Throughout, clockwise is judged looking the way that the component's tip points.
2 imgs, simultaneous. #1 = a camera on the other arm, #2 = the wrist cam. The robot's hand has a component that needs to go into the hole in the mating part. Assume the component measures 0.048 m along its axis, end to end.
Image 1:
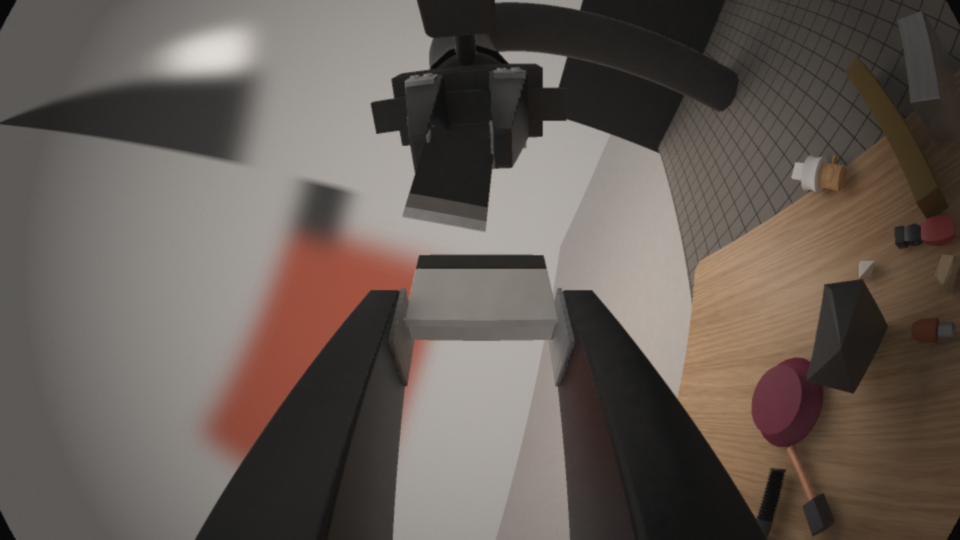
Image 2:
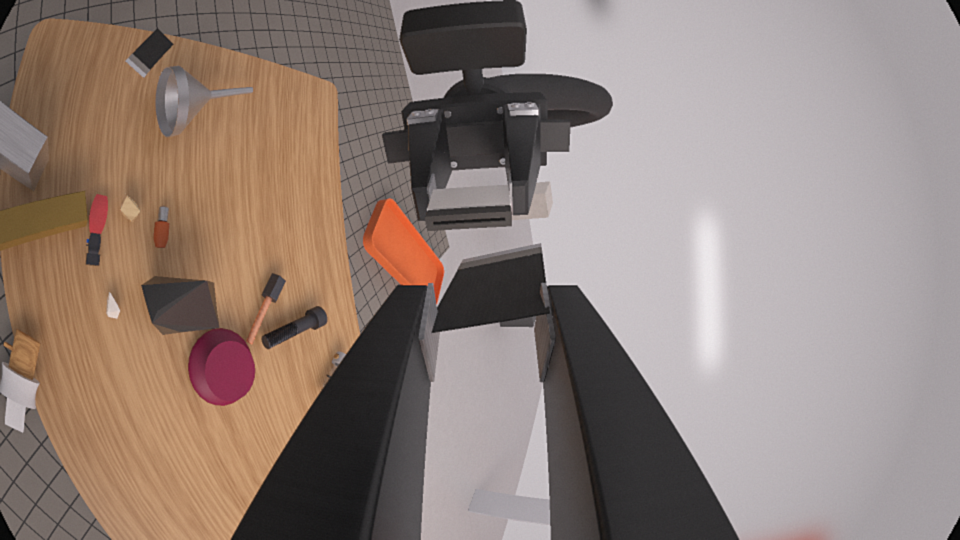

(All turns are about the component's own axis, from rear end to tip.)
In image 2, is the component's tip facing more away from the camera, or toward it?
away

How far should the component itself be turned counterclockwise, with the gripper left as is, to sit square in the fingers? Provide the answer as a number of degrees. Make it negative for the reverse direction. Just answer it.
-15
